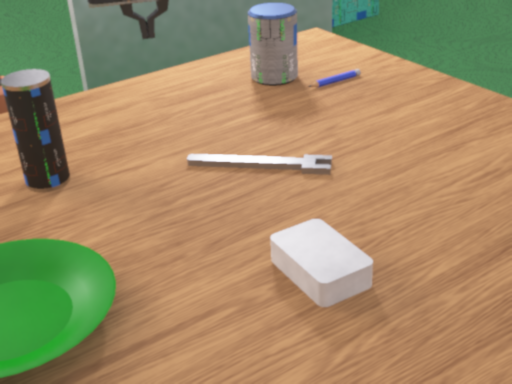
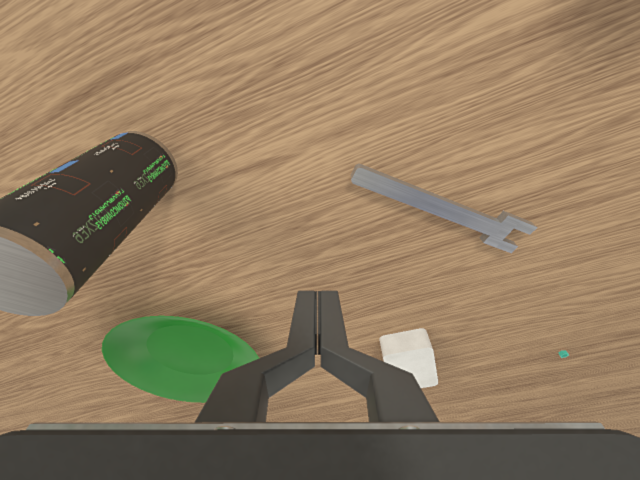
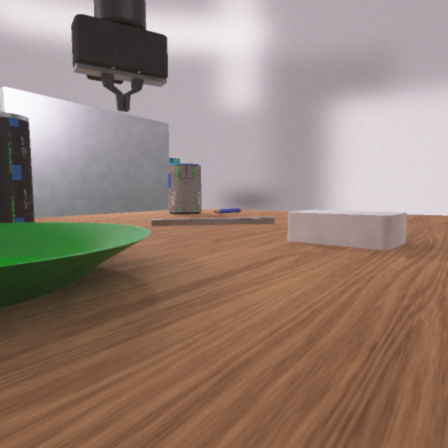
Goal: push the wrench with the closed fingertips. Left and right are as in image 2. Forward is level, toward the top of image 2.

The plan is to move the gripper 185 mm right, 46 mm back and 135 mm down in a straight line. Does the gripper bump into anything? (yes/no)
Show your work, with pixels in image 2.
Path of the gripper's tip: [317, 301] to [544, 214]
Height above the table: 160 mm to 25 mm
Nothing is in the way.
Answer: no
